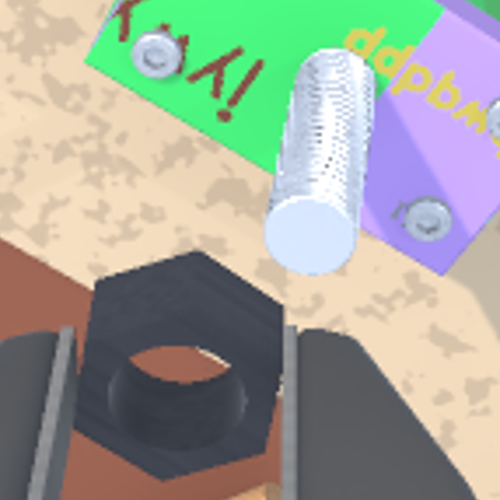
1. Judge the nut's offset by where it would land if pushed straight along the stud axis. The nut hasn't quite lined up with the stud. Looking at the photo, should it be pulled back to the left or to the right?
It should be pulled back to the right.
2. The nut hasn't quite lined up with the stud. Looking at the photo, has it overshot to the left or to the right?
It has overshot to the left.
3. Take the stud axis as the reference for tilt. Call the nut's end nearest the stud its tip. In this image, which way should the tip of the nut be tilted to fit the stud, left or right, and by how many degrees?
Right, 6 degrees
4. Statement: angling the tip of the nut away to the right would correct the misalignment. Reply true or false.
true
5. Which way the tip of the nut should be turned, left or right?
It should be turned to the right.
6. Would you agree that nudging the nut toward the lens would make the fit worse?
Yes
